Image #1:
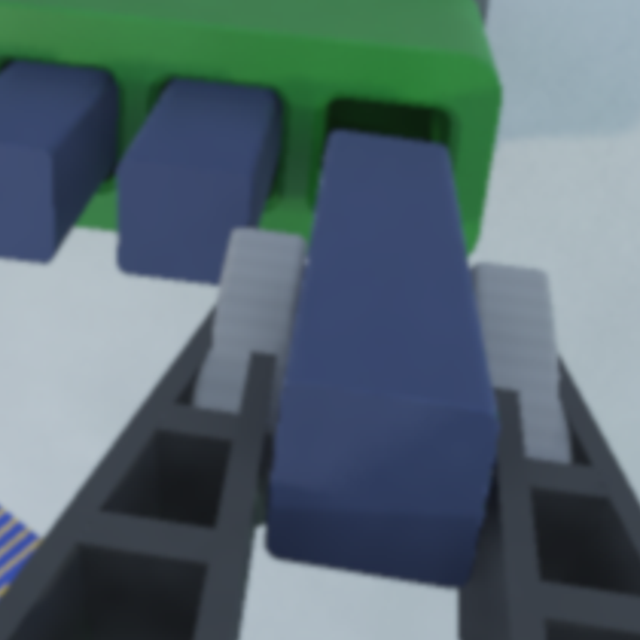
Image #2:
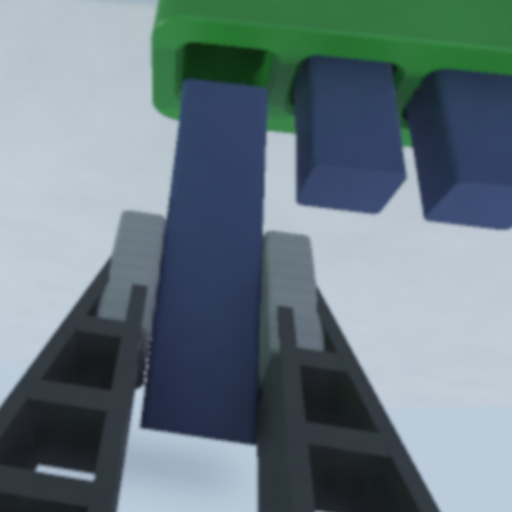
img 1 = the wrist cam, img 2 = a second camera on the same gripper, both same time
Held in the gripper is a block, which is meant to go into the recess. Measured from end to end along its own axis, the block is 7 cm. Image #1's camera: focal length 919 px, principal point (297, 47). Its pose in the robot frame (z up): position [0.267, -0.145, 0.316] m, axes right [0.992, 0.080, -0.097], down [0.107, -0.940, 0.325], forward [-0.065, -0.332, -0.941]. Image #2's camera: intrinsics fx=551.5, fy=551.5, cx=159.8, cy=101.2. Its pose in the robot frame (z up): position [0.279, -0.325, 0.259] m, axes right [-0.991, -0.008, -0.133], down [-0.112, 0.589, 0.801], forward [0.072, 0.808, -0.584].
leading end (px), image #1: (381, 193)
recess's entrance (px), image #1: (382, 164)
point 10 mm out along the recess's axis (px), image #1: (381, 191)
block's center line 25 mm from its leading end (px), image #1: (380, 263)
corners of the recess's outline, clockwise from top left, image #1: (324, 98), (454, 112), (437, 227), (313, 212)
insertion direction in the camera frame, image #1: [0.10, -0.32, 0.94]
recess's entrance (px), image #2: (224, 78)
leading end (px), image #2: (221, 104)
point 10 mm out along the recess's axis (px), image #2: (221, 110)
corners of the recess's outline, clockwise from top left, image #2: (182, 44), (275, 54), (261, 109), (179, 99)
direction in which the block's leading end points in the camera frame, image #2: [0.13, -0.85, 0.51]
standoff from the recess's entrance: 0.89 cm
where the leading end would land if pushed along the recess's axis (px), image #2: (224, 76)
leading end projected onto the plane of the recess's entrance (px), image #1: (382, 169)
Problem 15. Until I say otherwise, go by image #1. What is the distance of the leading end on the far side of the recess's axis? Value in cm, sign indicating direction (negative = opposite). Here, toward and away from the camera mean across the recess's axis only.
0.09
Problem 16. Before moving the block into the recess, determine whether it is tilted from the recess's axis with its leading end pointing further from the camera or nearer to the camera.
further
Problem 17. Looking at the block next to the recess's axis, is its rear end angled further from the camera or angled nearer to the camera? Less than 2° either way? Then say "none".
nearer
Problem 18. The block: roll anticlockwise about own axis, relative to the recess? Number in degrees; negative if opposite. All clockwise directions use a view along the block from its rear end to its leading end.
-1.3
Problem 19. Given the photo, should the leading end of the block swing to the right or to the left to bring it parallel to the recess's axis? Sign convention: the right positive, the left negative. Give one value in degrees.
0.2
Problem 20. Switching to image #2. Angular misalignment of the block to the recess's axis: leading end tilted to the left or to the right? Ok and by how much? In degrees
0.0°
